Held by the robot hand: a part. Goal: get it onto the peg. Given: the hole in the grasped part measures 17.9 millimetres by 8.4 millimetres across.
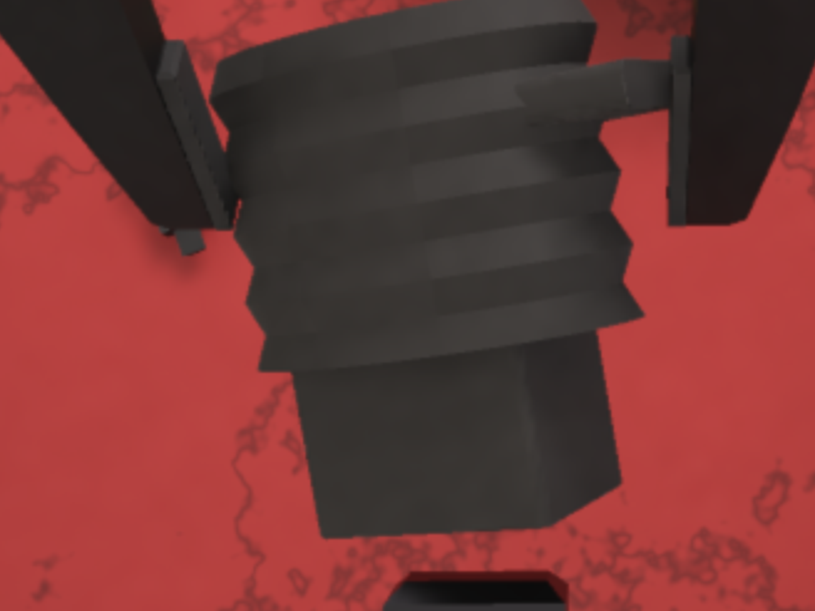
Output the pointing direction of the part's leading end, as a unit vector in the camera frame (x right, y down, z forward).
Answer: [0.16, 0.99, 0.06]

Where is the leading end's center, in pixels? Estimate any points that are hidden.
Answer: (473, 512)

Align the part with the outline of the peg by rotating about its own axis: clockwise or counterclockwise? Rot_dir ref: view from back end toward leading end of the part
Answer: Counterclockwise

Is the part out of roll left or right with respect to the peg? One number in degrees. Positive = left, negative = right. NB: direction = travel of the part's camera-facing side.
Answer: 26

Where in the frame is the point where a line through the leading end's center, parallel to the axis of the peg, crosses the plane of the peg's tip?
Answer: (473, 573)

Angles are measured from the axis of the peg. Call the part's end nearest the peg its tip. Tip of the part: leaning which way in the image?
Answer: Right

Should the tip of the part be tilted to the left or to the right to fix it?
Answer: The tip should be tilted to the left.

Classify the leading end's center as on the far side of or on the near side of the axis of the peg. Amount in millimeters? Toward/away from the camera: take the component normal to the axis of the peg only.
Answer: Far side, 0.8 mm

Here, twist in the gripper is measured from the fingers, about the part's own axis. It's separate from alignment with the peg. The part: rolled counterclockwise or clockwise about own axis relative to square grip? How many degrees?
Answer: Clockwise, 26 degrees

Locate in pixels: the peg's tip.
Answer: (478, 575)

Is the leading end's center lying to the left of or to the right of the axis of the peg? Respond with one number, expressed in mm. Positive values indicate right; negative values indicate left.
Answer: -0.4

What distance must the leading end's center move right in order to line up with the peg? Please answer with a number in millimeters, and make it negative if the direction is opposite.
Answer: 0.4

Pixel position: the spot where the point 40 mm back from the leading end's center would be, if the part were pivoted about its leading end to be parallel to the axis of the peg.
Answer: (467, 83)

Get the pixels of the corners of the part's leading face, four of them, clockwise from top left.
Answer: (315, 541), (410, 497), (627, 483), (548, 529)

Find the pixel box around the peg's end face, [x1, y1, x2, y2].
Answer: [405, 570, 549, 580]

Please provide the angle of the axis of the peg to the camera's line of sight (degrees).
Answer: 76 degrees
